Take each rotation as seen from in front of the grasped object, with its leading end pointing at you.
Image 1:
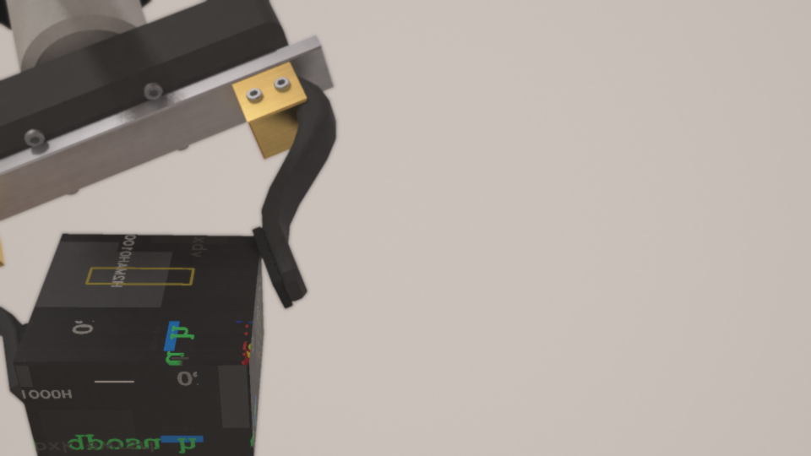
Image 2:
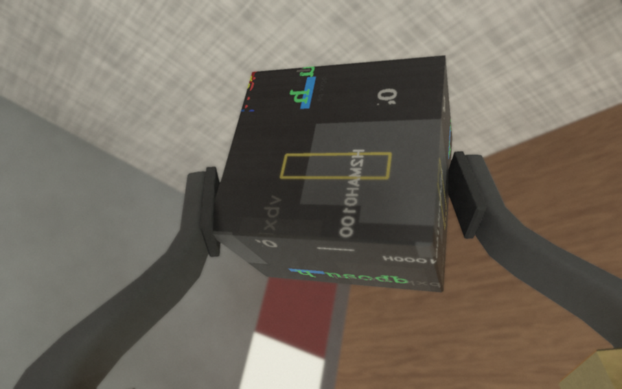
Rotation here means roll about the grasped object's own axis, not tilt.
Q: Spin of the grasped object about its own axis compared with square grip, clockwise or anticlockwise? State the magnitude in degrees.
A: Clockwise, 19 degrees
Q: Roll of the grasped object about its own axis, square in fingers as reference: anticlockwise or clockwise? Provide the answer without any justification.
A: Clockwise
